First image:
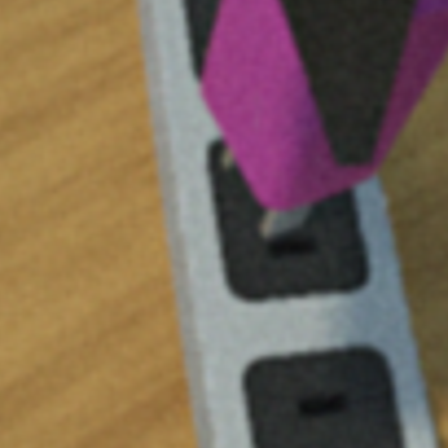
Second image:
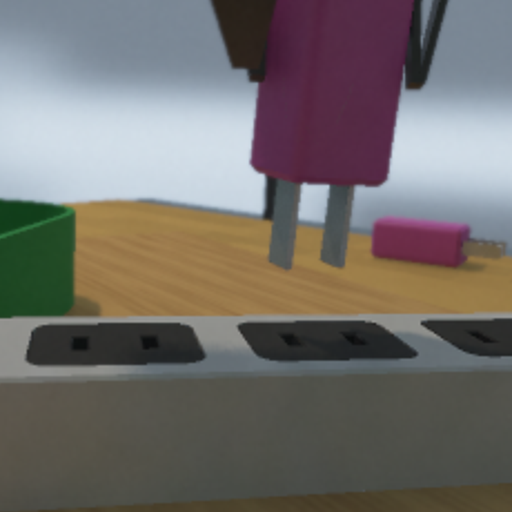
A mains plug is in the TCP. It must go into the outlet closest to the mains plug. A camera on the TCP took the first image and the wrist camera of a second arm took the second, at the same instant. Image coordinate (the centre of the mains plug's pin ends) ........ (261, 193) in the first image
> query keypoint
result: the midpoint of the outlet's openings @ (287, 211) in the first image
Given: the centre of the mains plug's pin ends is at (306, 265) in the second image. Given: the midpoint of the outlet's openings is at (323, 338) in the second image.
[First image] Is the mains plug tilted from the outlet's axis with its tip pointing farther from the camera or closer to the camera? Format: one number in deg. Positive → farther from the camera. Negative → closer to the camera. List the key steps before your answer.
If it were straight, the mains plug would be seen about 27° from end-on
It's seen about 31° from end-on
Its back end leans 31 - 27 = 4° farther from the camera, so its tip points closer to the camera
So: -4

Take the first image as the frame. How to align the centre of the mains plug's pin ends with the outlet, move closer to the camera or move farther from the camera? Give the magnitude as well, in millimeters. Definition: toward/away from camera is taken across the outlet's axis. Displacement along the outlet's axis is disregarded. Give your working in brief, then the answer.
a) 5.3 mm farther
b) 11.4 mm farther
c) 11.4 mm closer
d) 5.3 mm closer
The first image: tip at (261, 193), outlet at (287, 211)
The second image: tip at (306, 265), outlet at (323, 338)
Let g be the gap along the axis, d the offset away from the first image's camera, and s the offset to the right in the first image
s ≈ -4.9 mm
In the first image it looks 1.0 mm out along the axis: 0.45 g + 0.89 d + 0.03 s = 1.0
In the second image it looks 14.1 mm out along the axis: 0.96 g - 0.05 d - 0.28 s = 14.1
Solving: g = 13.0 mm, d = -5.3 mm
So: a

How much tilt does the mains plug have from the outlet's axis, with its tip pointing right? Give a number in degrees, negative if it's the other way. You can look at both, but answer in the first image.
0

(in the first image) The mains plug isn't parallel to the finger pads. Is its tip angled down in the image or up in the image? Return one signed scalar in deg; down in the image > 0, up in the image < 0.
3

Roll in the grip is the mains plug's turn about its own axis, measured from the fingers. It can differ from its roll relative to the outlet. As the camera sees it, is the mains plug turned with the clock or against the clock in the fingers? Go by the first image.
against

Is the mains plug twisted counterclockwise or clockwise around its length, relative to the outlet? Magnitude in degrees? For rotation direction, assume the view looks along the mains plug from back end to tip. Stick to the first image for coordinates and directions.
18° counterclockwise

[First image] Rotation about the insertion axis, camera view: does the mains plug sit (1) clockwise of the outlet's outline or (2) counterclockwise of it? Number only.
2
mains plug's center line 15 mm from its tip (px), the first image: (282, 141)
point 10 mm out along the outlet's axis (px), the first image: (299, 185)
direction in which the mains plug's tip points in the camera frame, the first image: [-0.25, 0.33, 0.91]
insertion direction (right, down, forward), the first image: [-0.22, 0.27, 0.94]
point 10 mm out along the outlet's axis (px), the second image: (326, 288)
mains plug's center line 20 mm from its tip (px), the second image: (318, 166)
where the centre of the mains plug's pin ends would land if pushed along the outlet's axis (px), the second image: (302, 328)
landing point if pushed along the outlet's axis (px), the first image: (248, 227)
